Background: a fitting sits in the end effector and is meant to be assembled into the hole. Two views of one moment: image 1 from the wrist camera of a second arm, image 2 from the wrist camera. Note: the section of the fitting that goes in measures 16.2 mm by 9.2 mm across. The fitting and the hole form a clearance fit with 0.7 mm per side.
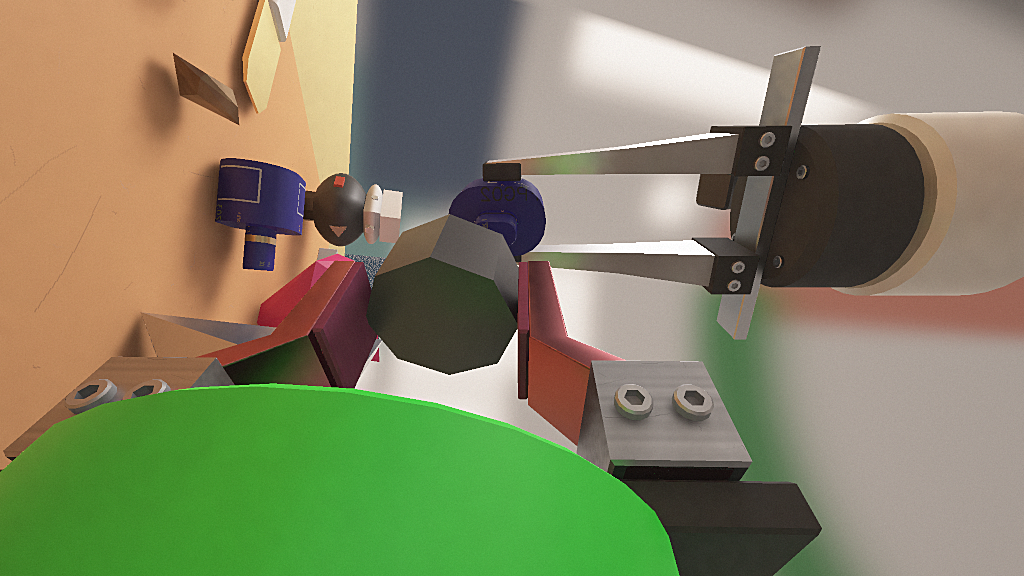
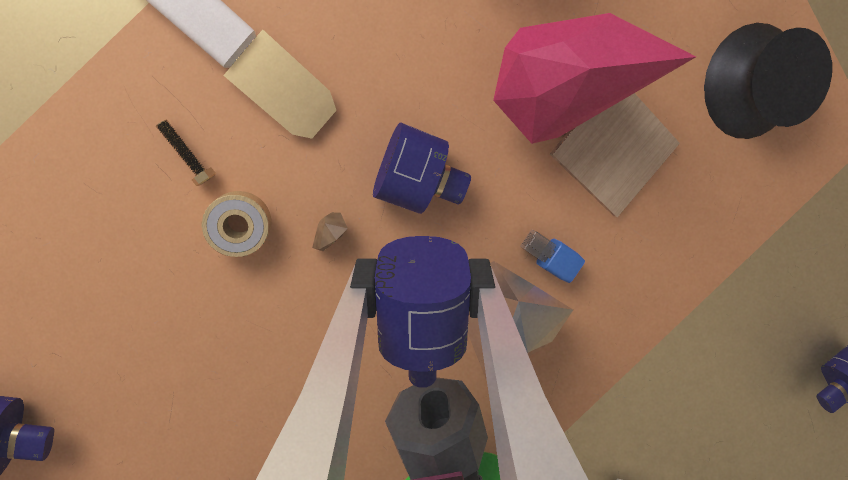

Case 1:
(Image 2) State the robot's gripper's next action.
Swing the fitting's back end 14° left, pivoting on its tip. Move the fitting 7.2 mm to the far side. Then slide it straight in.
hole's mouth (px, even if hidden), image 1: (458, 274)
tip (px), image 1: (493, 234)
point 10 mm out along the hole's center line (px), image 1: (464, 256)
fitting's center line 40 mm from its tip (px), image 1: (500, 210)
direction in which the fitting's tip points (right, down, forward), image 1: [-0.03, 0.39, -0.92]
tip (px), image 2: (422, 370)
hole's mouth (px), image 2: (434, 407)
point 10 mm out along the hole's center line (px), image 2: (428, 389)
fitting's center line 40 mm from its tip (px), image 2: (422, 270)
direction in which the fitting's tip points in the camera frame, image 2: [0.00, 0.88, 0.48]
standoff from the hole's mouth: 27.1 mm
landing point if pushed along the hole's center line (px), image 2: (439, 422)
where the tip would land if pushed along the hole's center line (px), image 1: (482, 280)
